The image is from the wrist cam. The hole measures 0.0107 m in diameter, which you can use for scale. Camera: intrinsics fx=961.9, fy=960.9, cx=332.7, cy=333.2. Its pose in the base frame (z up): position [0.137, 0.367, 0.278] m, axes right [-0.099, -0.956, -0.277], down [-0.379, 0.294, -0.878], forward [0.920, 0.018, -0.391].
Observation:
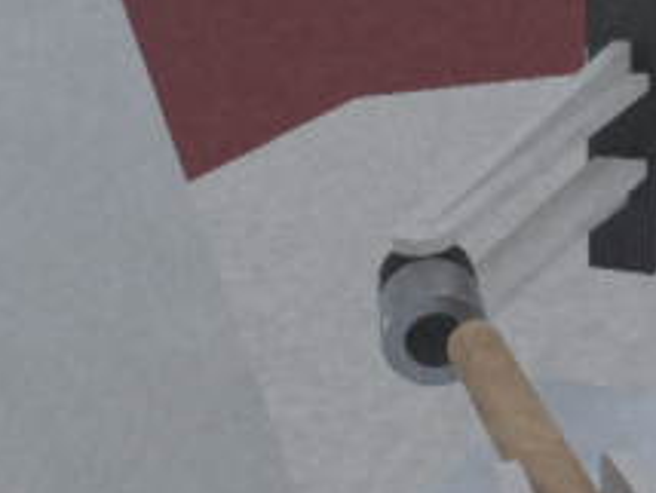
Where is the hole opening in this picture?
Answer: (435, 340)

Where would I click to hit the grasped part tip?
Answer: (472, 342)

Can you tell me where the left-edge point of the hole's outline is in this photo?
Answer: (404, 346)

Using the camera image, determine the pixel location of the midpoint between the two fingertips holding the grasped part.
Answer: (558, 486)

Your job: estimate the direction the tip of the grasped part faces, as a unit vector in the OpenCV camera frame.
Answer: [-0.15, -0.49, 0.86]

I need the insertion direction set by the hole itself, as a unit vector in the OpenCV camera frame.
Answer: [0.02, -0.47, 0.88]

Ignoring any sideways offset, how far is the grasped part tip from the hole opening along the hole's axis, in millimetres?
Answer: 8 mm

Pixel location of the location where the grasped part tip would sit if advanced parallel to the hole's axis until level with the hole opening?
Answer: (467, 319)

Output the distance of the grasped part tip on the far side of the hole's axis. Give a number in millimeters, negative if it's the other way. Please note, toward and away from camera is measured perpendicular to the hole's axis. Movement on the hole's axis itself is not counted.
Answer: -3

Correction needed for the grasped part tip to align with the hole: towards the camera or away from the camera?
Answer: away

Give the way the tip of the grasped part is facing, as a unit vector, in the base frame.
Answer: [0.99, 0.02, 0.13]

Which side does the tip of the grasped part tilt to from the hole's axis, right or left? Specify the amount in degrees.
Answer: 9° left

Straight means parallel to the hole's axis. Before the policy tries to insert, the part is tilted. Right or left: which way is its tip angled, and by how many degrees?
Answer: Left, 9 degrees

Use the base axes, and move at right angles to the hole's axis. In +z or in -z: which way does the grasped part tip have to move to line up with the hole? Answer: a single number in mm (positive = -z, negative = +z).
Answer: 2

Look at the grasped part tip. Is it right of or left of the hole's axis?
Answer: right

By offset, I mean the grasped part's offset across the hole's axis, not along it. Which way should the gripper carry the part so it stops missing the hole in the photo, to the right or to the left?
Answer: It should carry it to the left.

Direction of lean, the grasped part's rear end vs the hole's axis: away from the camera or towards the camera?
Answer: away

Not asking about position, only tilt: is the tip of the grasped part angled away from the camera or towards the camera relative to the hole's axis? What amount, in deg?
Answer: 3° towards

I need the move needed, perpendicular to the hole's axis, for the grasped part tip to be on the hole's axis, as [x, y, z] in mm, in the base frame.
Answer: [1.0, 5.9, -2.5]
